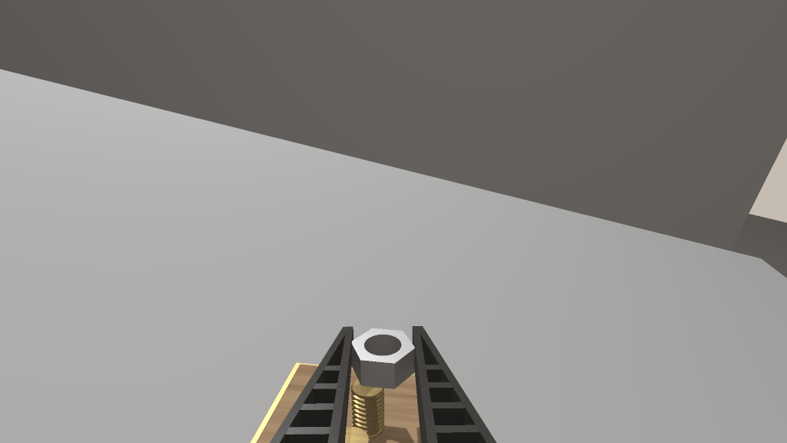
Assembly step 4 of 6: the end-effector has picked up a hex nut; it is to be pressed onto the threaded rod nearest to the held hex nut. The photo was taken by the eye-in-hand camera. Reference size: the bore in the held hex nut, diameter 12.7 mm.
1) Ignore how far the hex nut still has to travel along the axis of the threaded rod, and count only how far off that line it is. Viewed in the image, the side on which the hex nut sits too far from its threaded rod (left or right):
Right
